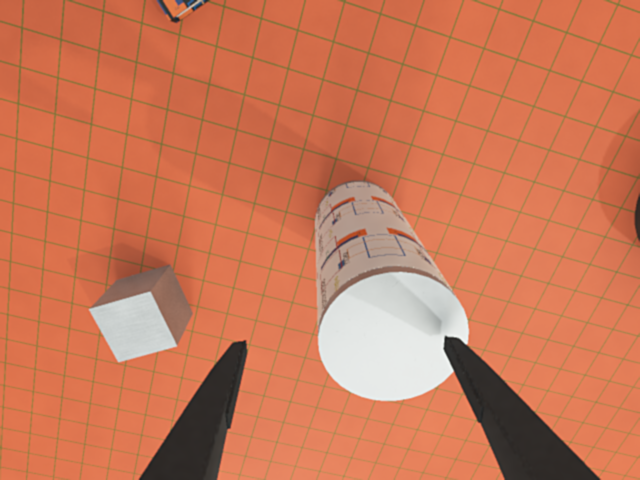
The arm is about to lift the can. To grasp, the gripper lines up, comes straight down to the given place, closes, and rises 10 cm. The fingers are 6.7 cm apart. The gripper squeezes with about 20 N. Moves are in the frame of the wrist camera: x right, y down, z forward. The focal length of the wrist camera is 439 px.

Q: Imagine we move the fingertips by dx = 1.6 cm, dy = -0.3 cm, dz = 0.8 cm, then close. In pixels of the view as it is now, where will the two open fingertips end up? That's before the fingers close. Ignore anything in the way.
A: (296, 333) and (483, 329)

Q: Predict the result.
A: It's held firmly, and lifts cleanly.

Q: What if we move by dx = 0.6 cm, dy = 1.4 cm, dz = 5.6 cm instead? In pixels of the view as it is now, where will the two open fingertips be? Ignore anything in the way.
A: (279, 347) and (422, 344)

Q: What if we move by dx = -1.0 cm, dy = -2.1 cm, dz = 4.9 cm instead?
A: (243, 274) and (391, 271)

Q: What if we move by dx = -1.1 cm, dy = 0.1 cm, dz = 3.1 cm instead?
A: (233, 329) and (395, 326)

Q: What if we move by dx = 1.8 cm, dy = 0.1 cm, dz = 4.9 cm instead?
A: (304, 322) and (451, 319)

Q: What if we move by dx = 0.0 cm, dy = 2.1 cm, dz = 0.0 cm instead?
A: (247, 407) and (443, 402)
